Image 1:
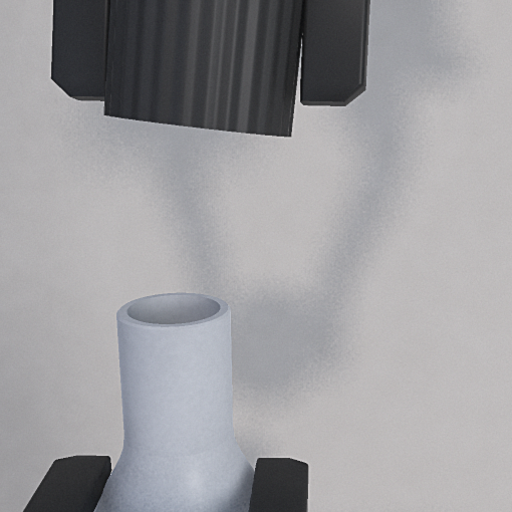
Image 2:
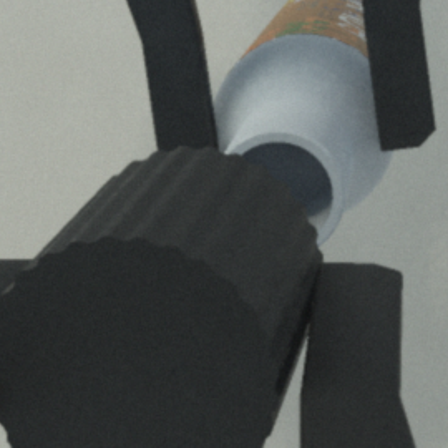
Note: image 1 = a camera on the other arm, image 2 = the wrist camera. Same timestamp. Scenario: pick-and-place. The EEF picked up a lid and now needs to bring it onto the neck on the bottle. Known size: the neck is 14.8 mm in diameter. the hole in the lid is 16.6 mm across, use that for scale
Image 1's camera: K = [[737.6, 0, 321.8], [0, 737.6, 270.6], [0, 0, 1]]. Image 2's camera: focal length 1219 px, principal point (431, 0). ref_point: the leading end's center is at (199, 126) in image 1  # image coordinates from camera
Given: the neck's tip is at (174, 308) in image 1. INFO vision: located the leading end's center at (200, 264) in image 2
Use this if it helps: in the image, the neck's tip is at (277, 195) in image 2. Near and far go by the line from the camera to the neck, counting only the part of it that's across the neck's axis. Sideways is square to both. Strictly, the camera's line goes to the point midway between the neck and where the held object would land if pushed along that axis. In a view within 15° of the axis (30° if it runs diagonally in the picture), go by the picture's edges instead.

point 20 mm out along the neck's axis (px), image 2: (254, 255)
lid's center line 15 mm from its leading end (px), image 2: (150, 345)
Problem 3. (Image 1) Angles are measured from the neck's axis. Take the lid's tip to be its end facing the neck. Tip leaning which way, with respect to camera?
Toward the camera.
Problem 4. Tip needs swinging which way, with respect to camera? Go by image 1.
Away from the camera.
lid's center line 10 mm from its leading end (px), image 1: (206, 41)
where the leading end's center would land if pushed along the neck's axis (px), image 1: (205, 311)
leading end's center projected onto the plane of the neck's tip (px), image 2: (237, 191)
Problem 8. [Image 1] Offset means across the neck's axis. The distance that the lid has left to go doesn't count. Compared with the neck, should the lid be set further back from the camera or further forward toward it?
Further back
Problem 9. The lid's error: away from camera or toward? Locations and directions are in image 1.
Toward the camera.
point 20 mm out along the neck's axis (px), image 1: (167, 156)
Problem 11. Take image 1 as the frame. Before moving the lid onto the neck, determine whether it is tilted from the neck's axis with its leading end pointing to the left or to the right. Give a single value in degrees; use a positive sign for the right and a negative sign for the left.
-7
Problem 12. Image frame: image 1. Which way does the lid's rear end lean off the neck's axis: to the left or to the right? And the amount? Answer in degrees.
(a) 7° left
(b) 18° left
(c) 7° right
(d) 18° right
c
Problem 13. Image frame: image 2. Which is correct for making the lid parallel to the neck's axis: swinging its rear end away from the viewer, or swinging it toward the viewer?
toward
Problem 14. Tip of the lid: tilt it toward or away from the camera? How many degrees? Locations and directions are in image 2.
Away, 7°
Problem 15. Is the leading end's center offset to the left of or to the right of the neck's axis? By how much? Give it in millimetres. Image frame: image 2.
4 mm left
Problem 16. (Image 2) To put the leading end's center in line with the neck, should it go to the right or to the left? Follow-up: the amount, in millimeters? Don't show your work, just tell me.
4 mm right
